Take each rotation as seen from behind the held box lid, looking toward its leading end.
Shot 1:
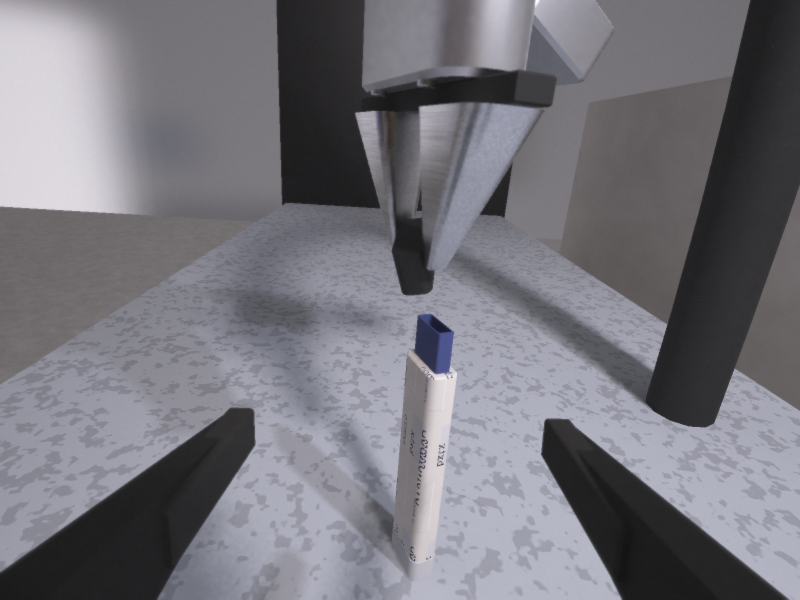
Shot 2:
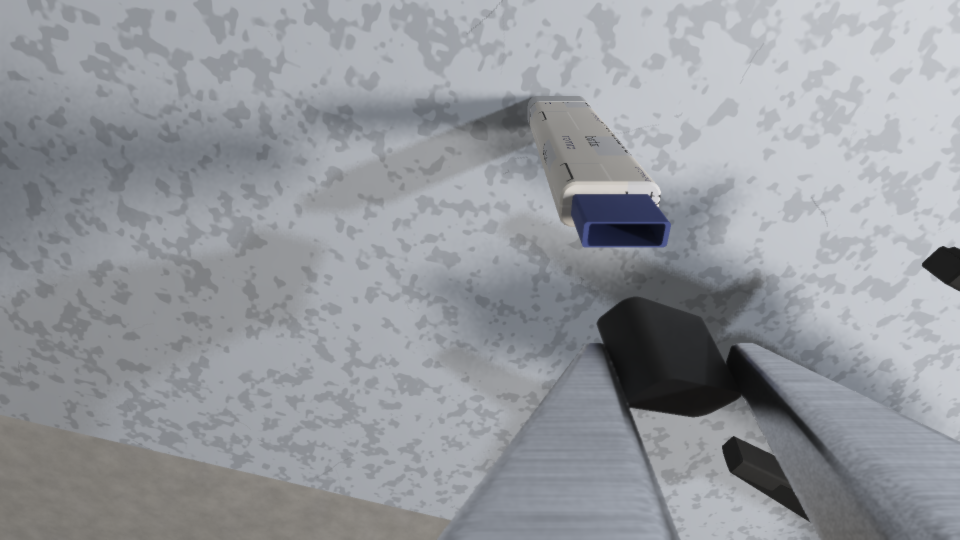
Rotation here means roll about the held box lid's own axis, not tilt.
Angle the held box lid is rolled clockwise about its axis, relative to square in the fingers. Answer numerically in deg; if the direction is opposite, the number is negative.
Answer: 34
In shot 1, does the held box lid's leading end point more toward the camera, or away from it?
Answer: away
